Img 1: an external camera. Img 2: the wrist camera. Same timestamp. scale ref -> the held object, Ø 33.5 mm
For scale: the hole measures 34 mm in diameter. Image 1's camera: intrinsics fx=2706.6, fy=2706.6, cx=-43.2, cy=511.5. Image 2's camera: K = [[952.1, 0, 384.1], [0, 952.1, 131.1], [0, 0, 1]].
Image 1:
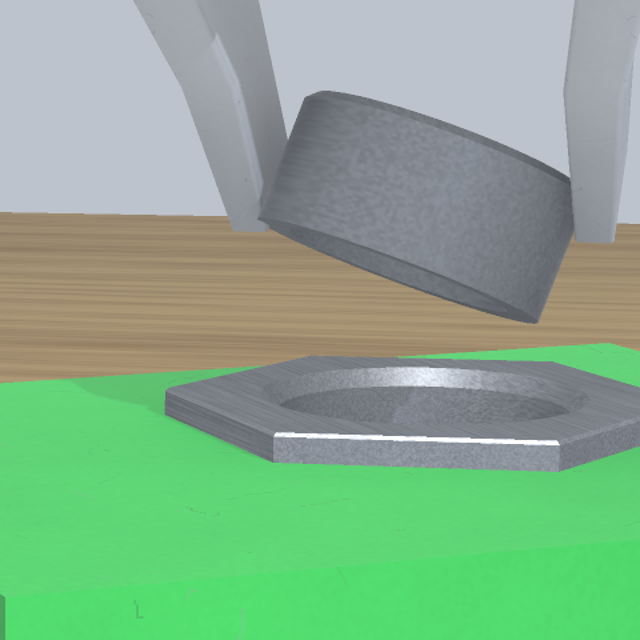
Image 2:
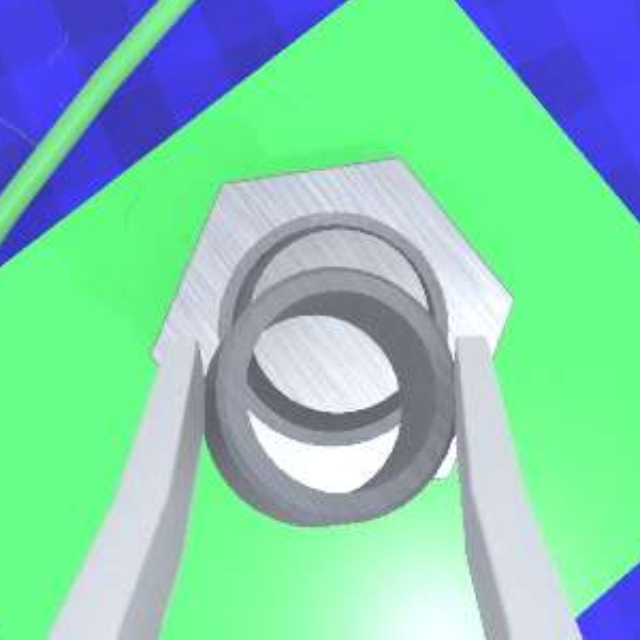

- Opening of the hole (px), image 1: x=423, y=394
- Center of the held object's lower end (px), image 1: x=396, y=270
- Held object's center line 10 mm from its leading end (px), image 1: x=429, y=187
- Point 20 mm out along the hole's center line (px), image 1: x=428, y=224
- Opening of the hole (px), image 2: x=333, y=327
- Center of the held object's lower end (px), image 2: x=316, y=403
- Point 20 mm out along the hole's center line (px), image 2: x=327, y=335
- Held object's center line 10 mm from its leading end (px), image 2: x=333, y=393
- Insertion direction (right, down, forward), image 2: [-0.01, 0.14, 0.99]
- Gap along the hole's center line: 16 mm
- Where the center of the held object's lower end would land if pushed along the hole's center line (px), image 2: x=322, y=390
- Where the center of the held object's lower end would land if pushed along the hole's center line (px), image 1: x=392, y=408
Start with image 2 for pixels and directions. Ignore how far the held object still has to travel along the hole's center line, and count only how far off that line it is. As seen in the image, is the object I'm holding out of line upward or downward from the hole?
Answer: downward
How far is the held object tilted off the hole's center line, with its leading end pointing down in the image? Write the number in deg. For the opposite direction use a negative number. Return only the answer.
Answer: 15
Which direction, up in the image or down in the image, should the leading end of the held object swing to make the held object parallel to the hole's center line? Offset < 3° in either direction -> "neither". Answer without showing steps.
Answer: Up
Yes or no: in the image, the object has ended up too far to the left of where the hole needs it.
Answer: Yes
